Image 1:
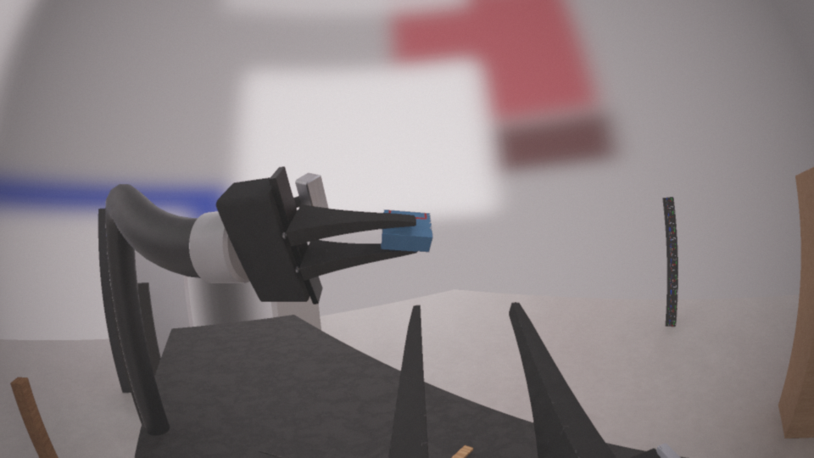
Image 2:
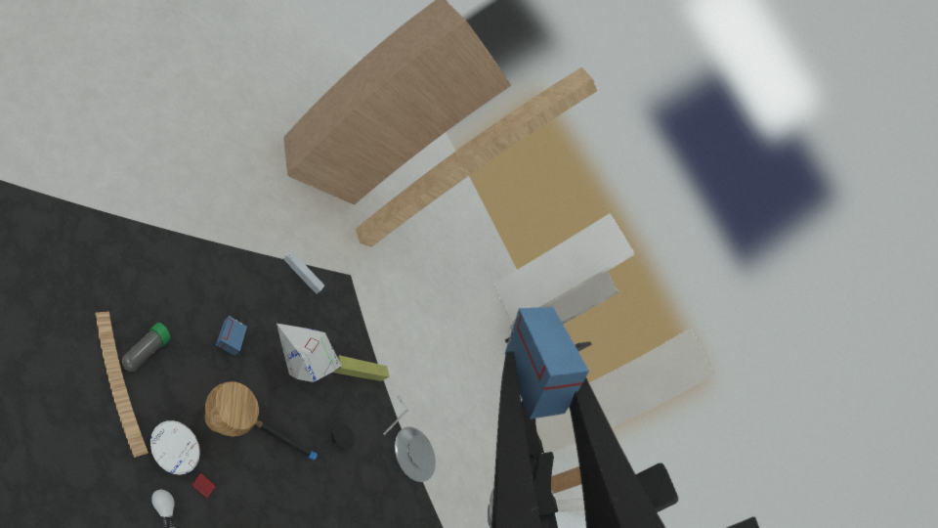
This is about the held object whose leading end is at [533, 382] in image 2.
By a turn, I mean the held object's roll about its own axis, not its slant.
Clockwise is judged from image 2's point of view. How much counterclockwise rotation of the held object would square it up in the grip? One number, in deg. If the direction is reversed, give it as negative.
-11.8
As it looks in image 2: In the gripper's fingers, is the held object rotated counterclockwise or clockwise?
counterclockwise
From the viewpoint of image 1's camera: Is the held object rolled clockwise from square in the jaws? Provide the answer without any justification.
yes
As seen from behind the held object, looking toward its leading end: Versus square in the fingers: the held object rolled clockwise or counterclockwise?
counterclockwise
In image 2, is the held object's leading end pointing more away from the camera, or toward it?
away
